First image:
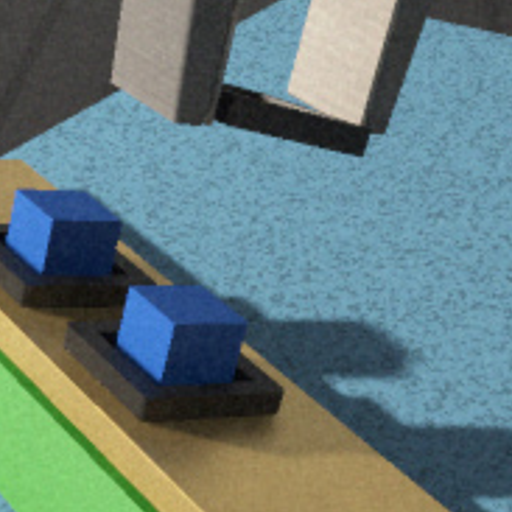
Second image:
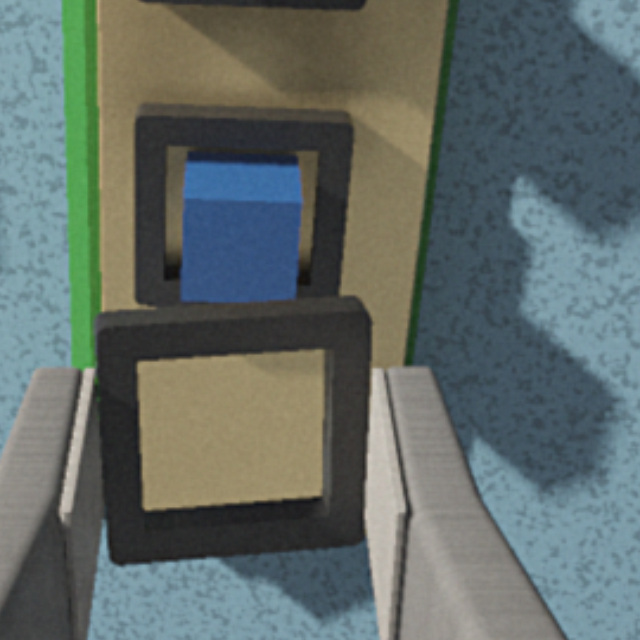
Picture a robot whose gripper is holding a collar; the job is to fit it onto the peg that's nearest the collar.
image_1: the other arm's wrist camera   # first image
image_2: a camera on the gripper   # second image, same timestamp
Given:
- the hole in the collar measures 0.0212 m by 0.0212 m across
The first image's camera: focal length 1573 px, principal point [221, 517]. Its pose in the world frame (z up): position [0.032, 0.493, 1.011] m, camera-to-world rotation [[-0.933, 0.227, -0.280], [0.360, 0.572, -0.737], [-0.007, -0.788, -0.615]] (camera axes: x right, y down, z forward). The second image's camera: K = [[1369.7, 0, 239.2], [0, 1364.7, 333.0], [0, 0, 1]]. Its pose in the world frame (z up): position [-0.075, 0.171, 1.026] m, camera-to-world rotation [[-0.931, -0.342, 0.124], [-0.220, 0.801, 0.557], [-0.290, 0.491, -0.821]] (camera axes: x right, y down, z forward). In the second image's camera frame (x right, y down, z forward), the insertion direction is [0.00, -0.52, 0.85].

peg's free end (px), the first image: [188, 304]
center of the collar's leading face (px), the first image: [243, 122]
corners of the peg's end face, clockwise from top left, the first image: [129, 285], [202, 285], [248, 322], [174, 324]
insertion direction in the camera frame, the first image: [-0.24, 0.85, 0.47]
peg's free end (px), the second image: [240, 252]
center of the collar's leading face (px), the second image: [231, 422]
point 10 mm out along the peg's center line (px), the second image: [240, 289]
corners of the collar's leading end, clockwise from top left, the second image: [92, 310], [363, 293], [356, 524], [106, 545]
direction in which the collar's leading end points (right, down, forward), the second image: [-0.14, -0.40, 0.91]
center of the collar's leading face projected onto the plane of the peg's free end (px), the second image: [232, 276]
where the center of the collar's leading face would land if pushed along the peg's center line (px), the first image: [195, 313]
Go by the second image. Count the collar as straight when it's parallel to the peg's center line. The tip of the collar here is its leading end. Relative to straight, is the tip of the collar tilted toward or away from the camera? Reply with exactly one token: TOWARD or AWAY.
AWAY
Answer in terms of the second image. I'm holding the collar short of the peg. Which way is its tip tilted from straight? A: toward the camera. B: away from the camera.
B
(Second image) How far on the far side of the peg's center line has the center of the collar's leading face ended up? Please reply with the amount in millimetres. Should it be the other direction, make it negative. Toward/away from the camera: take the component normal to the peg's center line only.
3.6
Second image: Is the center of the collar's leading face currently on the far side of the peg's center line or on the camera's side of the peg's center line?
far side
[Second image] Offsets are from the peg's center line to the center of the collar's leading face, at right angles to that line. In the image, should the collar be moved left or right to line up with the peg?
Right
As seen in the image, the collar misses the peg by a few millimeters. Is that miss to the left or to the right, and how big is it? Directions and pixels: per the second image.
To the left, 1.0 mm
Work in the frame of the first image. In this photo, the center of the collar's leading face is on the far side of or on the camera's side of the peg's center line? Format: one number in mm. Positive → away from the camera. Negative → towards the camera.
-3.4
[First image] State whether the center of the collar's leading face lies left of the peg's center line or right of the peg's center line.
right
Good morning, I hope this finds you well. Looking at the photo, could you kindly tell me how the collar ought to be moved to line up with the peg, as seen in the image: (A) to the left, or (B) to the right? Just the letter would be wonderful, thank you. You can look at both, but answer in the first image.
A
